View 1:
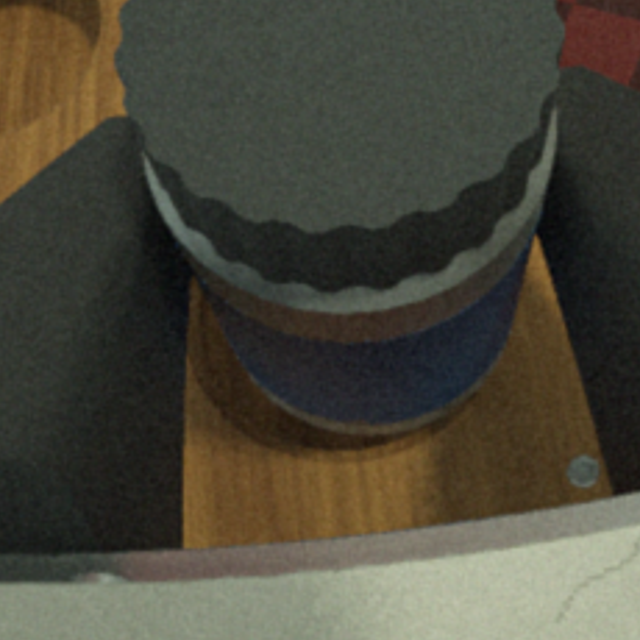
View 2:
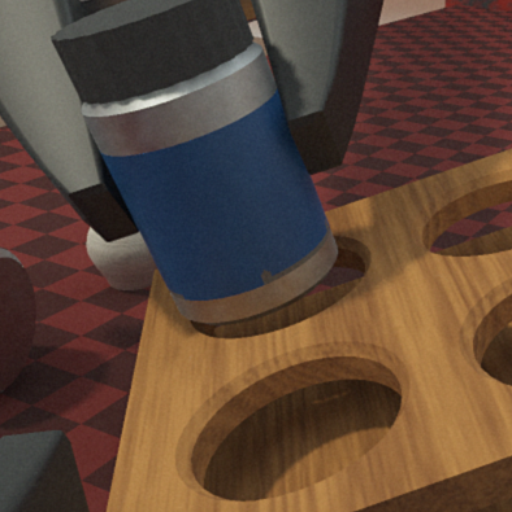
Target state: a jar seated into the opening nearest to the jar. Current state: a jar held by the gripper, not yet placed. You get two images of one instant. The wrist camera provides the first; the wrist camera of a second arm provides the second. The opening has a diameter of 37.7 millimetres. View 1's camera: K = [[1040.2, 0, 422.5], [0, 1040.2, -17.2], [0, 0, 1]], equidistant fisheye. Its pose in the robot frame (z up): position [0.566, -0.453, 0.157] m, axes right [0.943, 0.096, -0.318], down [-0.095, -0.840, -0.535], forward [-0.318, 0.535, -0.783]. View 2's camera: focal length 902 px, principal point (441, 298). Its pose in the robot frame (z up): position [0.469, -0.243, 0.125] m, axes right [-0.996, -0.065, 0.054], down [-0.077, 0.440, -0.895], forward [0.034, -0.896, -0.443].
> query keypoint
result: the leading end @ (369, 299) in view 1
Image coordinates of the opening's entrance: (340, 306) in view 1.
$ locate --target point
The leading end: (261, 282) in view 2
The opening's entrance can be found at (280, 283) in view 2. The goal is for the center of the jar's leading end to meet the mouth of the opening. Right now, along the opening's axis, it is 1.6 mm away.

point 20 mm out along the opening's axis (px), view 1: (328, 246)
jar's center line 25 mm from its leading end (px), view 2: (217, 180)
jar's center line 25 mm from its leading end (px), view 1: (359, 219)

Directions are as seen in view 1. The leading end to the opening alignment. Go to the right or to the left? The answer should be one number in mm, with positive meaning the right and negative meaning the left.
-4

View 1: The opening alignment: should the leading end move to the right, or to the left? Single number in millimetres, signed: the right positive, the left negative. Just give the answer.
-4
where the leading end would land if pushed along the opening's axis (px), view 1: (370, 303)
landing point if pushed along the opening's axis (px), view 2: (263, 288)
